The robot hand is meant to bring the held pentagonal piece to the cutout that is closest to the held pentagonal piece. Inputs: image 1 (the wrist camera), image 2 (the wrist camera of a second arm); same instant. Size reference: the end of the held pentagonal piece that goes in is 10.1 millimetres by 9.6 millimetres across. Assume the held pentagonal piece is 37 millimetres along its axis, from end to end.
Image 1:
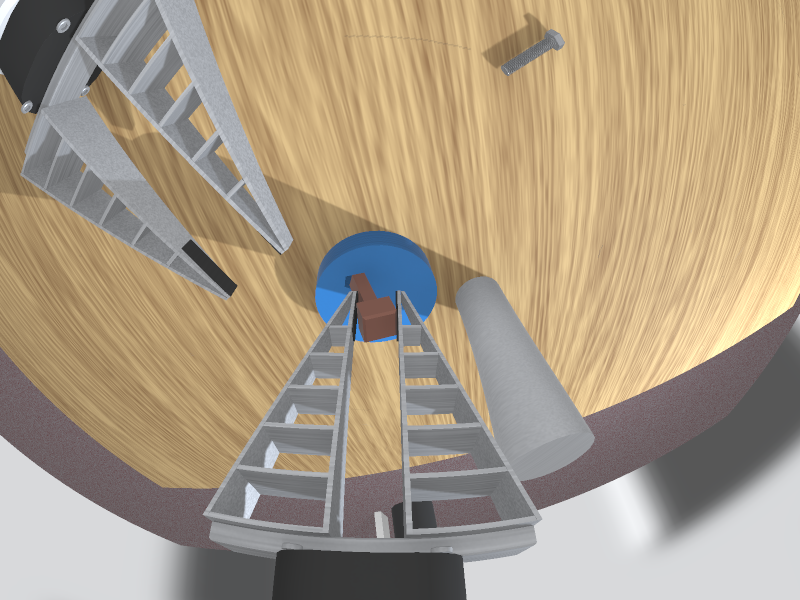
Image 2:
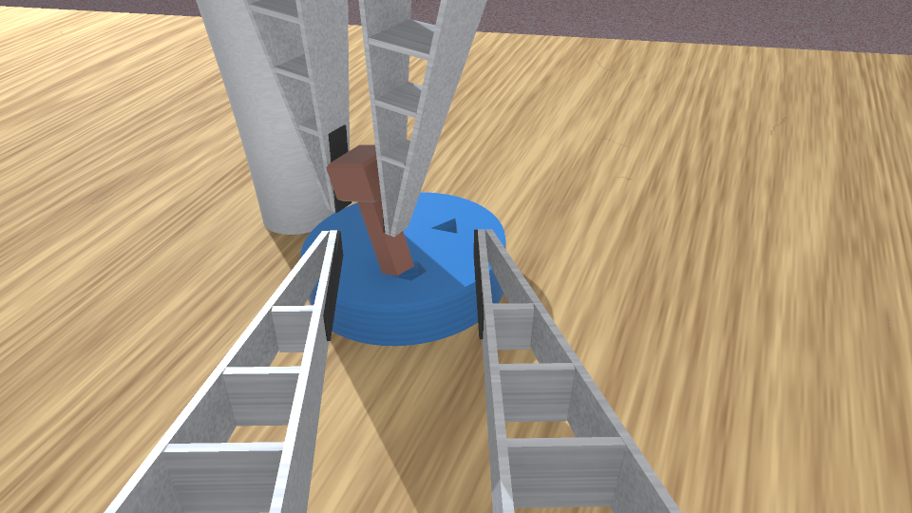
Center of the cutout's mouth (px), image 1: (353, 282)
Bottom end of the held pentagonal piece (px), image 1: (358, 280)
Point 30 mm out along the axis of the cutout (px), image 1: (355, 321)
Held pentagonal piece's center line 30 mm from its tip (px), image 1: (375, 317)
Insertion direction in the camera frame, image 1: [-0.12, -0.62, 0.77]
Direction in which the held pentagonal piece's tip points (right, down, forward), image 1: [-0.34, -0.58, 0.74]
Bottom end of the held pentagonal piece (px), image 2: (398, 267)
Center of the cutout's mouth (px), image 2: (409, 270)
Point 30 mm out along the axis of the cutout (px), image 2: (398, 183)
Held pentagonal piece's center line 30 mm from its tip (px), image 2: (368, 177)
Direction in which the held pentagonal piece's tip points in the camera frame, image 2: [0.25, 0.87, 0.43]
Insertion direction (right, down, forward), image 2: [0.06, 0.83, 0.55]
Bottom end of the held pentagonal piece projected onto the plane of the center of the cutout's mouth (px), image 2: (399, 270)
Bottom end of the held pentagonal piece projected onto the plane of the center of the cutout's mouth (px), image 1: (358, 279)
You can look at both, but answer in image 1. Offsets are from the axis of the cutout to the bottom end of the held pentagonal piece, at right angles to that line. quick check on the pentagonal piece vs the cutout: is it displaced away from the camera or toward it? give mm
toward the camera, 1.6 mm
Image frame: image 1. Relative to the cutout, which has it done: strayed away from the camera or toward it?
toward
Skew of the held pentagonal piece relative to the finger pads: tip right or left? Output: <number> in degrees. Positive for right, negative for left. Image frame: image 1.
-18
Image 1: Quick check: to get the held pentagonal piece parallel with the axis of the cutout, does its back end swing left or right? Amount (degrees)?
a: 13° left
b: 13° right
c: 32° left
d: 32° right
a
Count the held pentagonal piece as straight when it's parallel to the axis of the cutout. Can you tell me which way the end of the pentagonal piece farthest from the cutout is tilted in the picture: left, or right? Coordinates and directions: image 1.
Right
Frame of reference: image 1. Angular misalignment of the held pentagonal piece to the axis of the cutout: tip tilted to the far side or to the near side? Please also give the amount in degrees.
Far side, 1°
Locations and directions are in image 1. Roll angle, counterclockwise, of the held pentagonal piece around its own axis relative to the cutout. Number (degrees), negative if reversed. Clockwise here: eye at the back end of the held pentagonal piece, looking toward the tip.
-9
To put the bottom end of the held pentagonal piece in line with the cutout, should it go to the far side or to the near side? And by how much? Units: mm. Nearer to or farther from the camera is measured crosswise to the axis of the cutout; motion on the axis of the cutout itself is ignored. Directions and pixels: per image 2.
Near side, 0.6 mm
